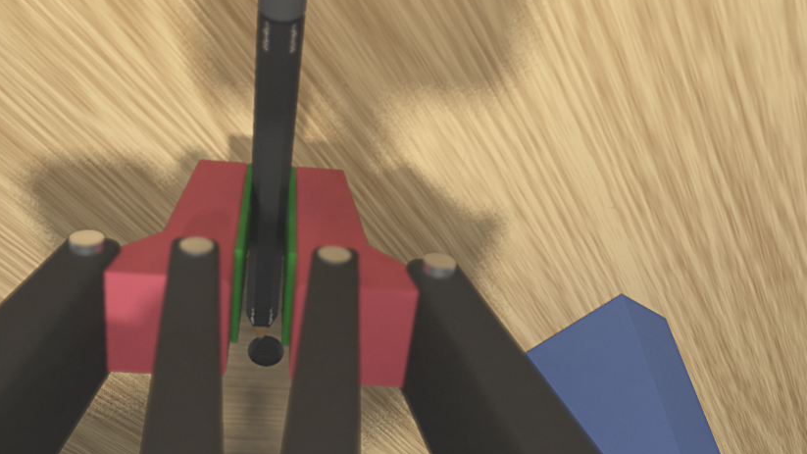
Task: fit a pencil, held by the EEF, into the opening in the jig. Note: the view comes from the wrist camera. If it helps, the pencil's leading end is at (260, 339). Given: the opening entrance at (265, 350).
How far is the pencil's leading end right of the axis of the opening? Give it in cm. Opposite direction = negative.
-0.16

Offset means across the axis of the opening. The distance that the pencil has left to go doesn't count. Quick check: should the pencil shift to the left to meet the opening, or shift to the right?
It should shift to the right.

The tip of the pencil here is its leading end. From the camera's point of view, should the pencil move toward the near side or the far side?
Toward the far side.

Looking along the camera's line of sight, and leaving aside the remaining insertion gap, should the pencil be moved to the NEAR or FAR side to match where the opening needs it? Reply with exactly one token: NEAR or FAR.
FAR

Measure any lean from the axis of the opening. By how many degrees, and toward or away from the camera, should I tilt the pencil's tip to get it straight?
2.2 degrees, toward the camera.

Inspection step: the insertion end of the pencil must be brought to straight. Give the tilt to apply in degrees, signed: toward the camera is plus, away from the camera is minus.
2.2°
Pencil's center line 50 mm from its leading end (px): (269, 196)
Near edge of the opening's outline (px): (264, 366)
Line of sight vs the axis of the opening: 33.6 degrees
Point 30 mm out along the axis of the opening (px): (271, 275)
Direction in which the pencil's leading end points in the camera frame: [-0.09, 0.67, 0.74]
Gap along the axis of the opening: 1.09 cm
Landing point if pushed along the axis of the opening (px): (258, 364)
